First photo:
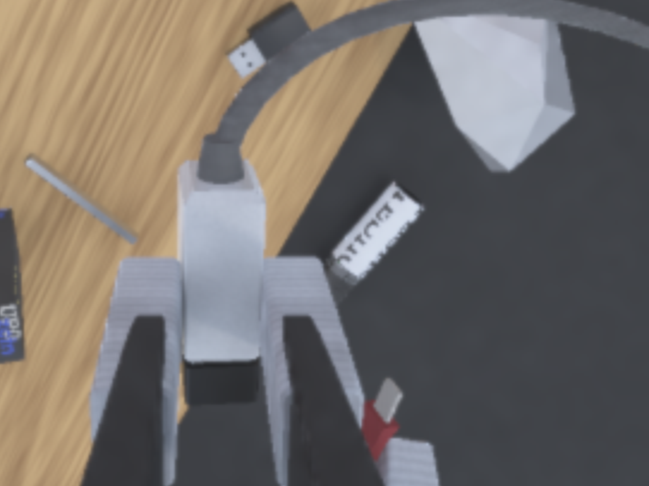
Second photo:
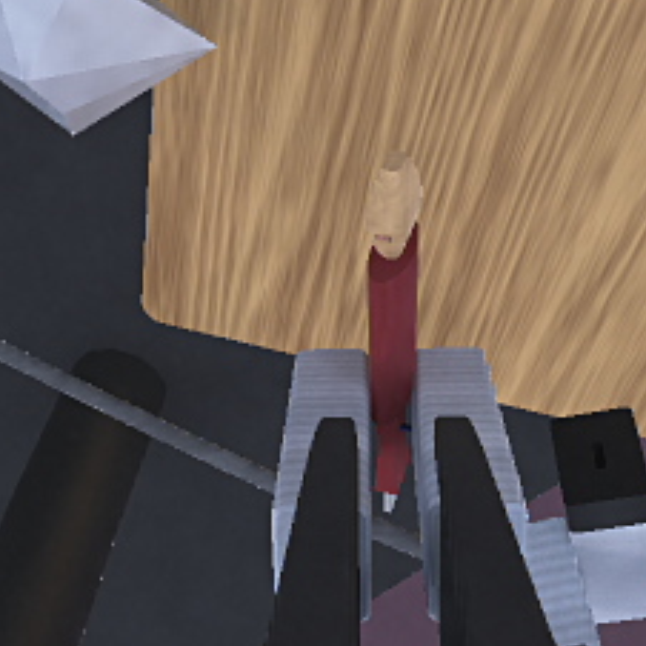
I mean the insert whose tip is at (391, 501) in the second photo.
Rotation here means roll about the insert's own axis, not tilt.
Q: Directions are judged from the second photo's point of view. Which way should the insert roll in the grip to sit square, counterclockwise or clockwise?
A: counterclockwise

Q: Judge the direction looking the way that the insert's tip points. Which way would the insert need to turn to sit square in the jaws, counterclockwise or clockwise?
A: counterclockwise
